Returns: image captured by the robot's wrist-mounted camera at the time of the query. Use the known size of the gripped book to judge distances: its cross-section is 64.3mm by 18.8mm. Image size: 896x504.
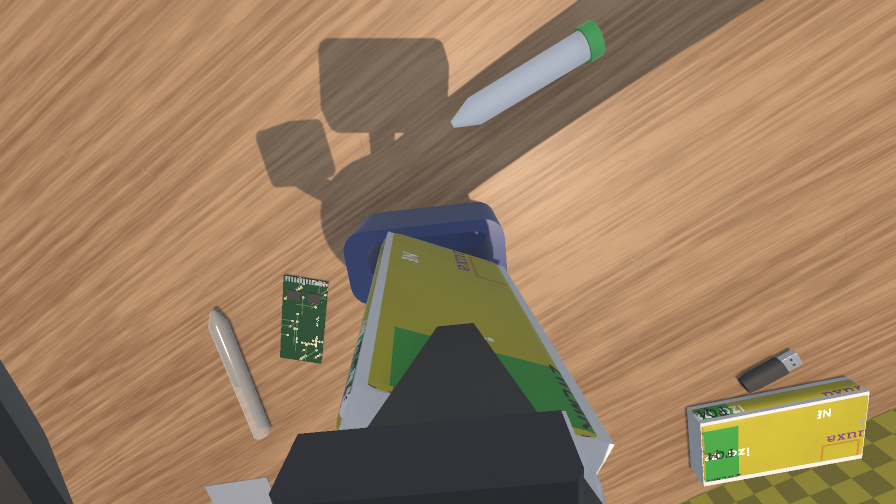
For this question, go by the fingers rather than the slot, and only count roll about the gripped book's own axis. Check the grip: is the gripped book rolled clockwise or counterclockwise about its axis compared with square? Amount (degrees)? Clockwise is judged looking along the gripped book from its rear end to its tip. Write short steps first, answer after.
Across its tip, its midline runs from (382, 246) to (497, 280)
Square in the fingers, that would run from (380, 272) to (501, 255)
So it's rolled about 26° clockwise
Answer: clockwise, 26°
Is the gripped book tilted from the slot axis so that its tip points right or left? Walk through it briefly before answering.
Tip at (441, 263)
50 mm back along its center line: (450, 308)
If it were straight, that would be at (439, 307)
The difference has a component of 11.3 px right
At about 2.52 px/mm, that's 11.3 / 2.52 = 4.5 mm
Its rear end leans asin(4.5 / 50) = 5° that way, so its tip points left
Answer: left
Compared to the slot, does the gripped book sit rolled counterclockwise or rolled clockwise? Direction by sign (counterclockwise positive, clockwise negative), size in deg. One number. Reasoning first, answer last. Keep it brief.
Across its tip, its midline runs from (382, 246) to (497, 280)
Matched to the slot, that would run from (380, 272) to (501, 255)
So it's rolled about 26° clockwise
Answer: -26
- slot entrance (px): (430, 256)
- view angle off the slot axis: 20°
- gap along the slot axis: 11.3 mm
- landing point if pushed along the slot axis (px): (441, 256)
